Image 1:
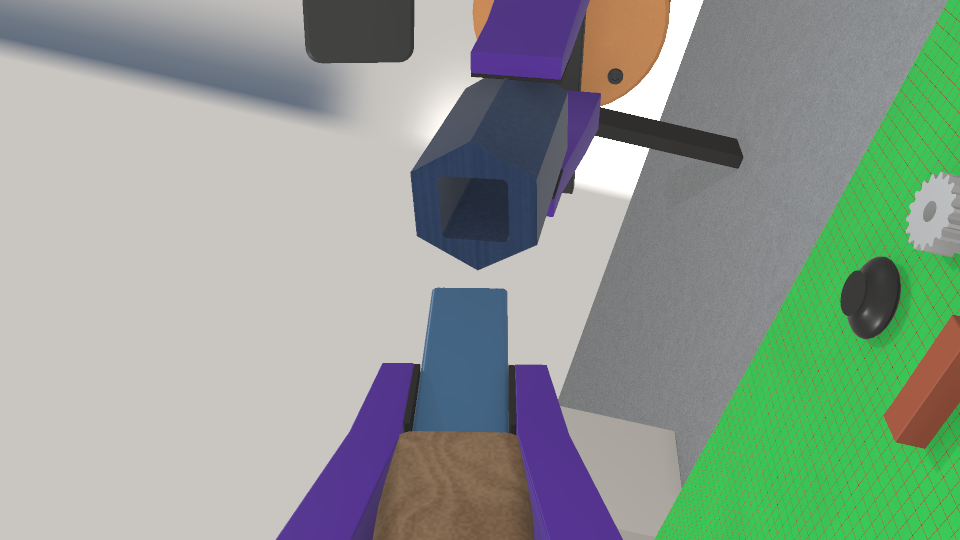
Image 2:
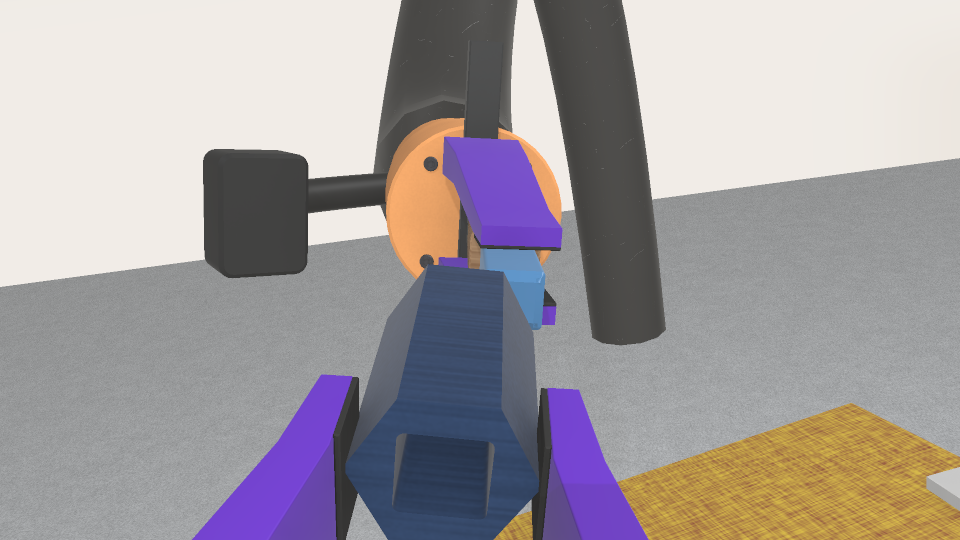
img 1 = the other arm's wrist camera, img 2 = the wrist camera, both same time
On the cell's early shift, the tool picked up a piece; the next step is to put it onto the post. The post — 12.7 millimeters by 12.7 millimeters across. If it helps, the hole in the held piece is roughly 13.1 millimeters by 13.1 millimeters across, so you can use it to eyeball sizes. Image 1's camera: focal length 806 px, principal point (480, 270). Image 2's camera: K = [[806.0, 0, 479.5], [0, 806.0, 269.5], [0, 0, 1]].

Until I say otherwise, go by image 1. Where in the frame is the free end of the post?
(470, 312)
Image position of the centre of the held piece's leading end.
(473, 209)
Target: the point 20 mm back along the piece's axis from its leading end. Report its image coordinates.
(495, 163)
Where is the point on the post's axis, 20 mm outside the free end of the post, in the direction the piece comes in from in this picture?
(473, 255)
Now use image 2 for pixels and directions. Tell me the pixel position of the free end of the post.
(513, 302)
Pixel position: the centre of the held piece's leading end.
(460, 325)
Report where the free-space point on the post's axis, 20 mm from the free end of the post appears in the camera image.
(520, 330)
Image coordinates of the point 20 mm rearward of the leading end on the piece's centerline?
(453, 382)
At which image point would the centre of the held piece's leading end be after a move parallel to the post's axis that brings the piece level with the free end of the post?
(460, 300)
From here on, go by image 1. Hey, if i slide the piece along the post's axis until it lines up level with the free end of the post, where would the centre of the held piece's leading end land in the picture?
(470, 258)
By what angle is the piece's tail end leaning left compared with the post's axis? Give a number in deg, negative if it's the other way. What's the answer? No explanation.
-11
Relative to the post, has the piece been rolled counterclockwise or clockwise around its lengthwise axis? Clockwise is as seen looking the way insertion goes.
Clockwise
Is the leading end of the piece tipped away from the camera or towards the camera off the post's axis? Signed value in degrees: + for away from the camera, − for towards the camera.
3
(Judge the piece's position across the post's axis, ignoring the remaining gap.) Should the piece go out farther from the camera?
Yes
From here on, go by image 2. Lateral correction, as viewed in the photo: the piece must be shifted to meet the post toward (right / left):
Right
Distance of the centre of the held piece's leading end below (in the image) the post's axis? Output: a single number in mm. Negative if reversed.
-0.4
